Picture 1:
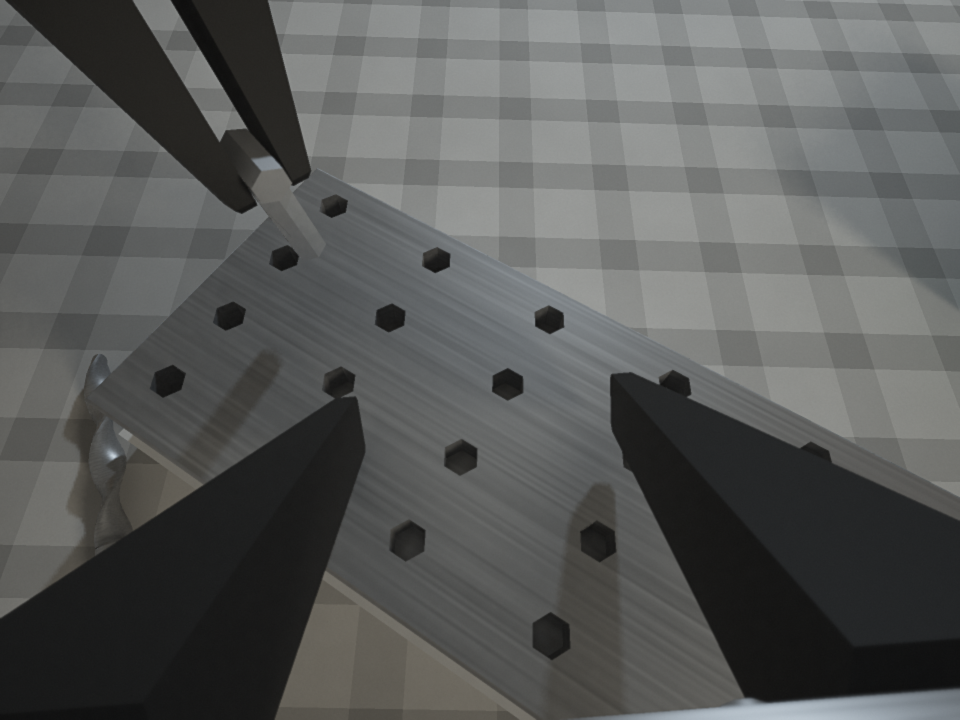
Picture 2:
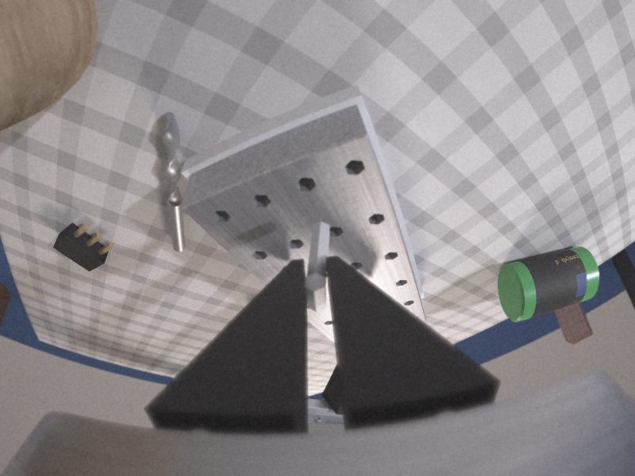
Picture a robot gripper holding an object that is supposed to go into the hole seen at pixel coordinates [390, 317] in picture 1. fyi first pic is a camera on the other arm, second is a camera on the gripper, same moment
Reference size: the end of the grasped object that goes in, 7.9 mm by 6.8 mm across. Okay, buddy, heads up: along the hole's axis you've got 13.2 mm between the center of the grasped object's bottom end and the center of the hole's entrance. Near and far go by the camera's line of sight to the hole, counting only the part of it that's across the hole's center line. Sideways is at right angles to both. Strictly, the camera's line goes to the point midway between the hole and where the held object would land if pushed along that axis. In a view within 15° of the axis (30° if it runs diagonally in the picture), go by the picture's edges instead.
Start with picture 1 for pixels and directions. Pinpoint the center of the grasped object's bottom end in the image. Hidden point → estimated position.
(311, 248)
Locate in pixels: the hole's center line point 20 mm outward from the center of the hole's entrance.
(378, 273)
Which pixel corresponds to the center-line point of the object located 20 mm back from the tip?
(271, 192)
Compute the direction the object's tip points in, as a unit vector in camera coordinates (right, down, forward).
[0.14, 0.41, 0.90]
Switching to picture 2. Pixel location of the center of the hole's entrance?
(335, 232)
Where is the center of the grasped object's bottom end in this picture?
(321, 227)
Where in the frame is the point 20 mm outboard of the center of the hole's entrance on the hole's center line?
(339, 266)
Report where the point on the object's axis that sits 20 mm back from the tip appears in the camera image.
(317, 265)
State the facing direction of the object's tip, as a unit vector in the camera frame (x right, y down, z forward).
[0.08, -0.75, 0.66]
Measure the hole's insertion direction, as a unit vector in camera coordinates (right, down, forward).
[-0.06, -0.80, 0.60]
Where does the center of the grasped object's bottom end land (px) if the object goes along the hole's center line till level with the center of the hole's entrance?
(318, 204)
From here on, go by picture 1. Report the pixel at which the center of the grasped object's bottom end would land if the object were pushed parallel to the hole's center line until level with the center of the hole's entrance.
(324, 279)
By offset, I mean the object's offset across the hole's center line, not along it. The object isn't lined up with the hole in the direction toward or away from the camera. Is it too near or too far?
Too far
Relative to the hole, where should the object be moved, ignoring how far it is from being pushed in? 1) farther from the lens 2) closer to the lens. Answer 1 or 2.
2
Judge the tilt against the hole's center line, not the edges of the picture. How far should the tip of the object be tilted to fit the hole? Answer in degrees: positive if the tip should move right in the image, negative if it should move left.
-8.9°
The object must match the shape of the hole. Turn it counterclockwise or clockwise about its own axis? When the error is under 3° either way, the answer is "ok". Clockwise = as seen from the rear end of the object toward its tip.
counterclockwise
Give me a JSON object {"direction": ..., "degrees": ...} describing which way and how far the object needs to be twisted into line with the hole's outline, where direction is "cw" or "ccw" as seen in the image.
{"direction": "ccw", "degrees": 19.4}
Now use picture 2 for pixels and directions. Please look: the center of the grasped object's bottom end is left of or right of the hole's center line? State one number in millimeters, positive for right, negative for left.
-6
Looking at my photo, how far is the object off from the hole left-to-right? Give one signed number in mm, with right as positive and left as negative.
-6 mm
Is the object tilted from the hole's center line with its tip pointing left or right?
right
